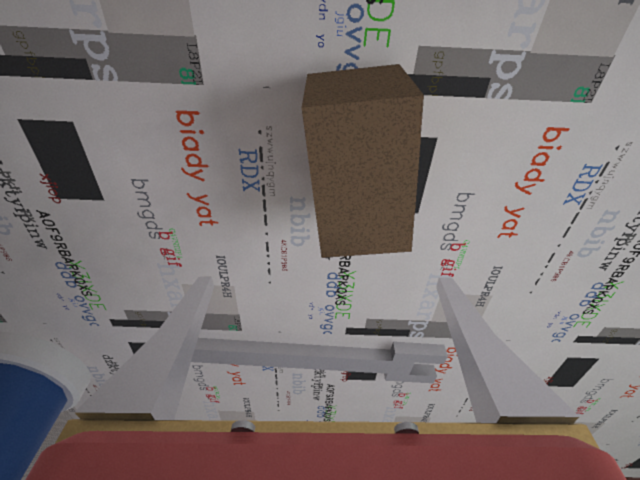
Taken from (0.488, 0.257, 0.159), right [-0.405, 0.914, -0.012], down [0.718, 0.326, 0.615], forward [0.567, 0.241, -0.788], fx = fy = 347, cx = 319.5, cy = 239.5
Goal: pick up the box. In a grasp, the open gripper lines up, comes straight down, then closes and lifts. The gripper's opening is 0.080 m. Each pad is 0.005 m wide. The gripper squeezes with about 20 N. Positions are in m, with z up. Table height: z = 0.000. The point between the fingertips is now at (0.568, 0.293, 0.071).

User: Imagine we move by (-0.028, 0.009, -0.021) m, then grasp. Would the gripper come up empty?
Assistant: Yes.

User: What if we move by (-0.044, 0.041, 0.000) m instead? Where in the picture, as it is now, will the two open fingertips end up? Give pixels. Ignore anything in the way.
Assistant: (374, 230) and (631, 230)

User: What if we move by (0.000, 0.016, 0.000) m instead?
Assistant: (255, 293) and (473, 294)

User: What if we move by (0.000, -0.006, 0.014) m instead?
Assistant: (182, 306) and (433, 307)

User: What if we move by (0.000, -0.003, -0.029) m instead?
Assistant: (223, 229) and (413, 230)

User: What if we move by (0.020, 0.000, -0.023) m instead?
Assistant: (215, 274) and (396, 274)

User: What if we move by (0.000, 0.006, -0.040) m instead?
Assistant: (249, 223) and (427, 223)

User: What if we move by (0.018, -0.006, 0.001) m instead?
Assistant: (184, 308) and (395, 309)

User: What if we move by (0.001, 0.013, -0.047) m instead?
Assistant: (265, 220) and (433, 220)
